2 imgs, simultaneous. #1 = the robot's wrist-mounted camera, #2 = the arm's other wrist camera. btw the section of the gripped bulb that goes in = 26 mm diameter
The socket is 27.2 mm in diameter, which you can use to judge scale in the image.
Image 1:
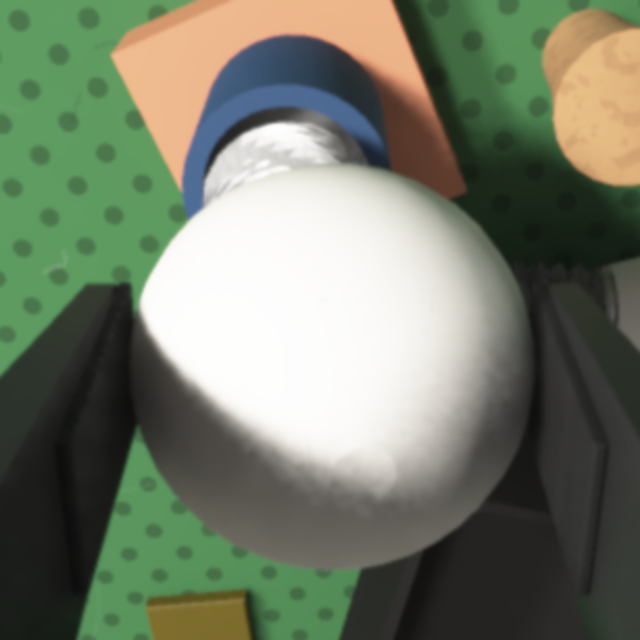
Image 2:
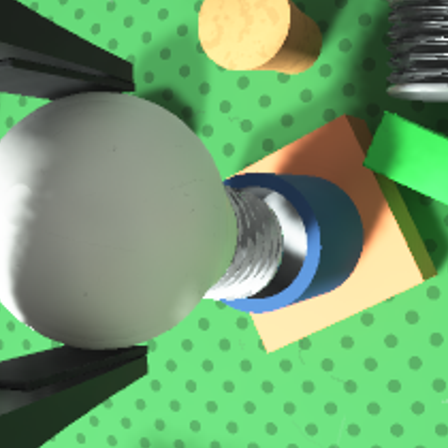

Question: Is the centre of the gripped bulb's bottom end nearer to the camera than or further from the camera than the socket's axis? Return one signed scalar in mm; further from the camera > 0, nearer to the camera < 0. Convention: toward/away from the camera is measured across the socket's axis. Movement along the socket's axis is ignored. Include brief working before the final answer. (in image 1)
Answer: Image 1: leading end at (284, 199), socket at (287, 189)
Image 2: leading end at (235, 245), socket at (253, 243)
Let g be the gap along the axis, d the offset away from image 1's camera, and s the offset to the right in image 1
s ≈ -0.2 mm
In image 1 it looks 1.6 mm out along the axis: 0.34 g + 0.94 d = 1.6
In image 2 it looks 4.3 mm out along the axis: 0.41 g - 0.89 d - 0.18 s = 4.3
Solving: g = 7.9 mm, d = -1.2 mm
Final answer: -1.2

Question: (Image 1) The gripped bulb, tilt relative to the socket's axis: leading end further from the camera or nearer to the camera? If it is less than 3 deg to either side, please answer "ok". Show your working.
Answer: Leading end at (284, 199)
50 mm back along its center line: (326, 347)
If it were straight, that would be at (269, 350)
The difference has a component of 7.5 px nearer to the camera
At about 7.65 px/mm, that's 7.5 / 7.65 = 1.0 mm
Its tail end leans asin(1.0 / 50) = 1° that way, so its leading end points further from the camera
Final answer: ok

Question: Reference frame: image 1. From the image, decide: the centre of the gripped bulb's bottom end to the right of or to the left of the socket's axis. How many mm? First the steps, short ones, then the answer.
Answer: Leading end at (284, 199), socket at (287, 189)
Gap along the axis ≈ 7.9 mm
Pushed straight in, it lands at (286, 182)
Its miss has a component of 1.4 px to the left
Scale that way ≈ 6.21 px/mm
Offset = 1.4 / 6.21 = 0.2 mm
Final answer: left, 0.2 mm

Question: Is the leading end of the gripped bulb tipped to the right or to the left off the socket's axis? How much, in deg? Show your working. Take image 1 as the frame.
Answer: Leading end at (284, 199)
50 mm back along its center line: (326, 347)
If it were straight, that would be at (269, 350)
The difference has a component of 57.1 px to the right
At about 8.62 px/mm, that's 57.1 / 8.62 = 6.6 mm
Its tail end leans asin(6.6 / 50) = 8° that way, so its leading end points to the left
Final answer: left, 8 deg
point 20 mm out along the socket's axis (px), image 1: (282, 236)
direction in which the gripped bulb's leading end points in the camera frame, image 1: [-0.13, -0.45, 0.88]
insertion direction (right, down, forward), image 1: [0.00, -0.45, 0.89]
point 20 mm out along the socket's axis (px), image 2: (216, 247)
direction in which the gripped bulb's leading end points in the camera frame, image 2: [0.37, 0.11, 0.92]
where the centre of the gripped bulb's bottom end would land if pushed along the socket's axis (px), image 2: (249, 243)
